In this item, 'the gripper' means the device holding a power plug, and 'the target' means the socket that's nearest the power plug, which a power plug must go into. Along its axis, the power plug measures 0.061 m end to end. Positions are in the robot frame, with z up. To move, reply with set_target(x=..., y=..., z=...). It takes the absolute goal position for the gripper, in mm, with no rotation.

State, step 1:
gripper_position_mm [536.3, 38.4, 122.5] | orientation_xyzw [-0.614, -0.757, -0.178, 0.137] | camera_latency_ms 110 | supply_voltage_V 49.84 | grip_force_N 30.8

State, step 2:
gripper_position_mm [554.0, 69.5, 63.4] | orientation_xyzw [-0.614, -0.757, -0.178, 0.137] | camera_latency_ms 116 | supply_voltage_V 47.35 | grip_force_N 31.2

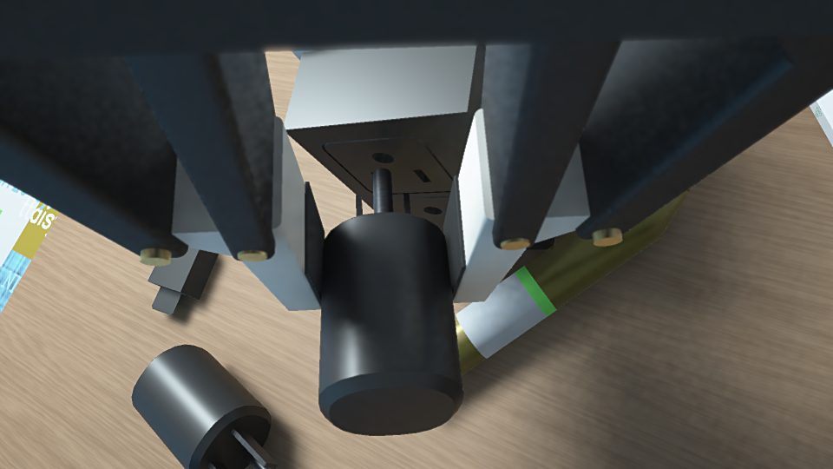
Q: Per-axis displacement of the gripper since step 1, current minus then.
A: [17.7, 31.1, -59.1]

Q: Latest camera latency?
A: 116 ms
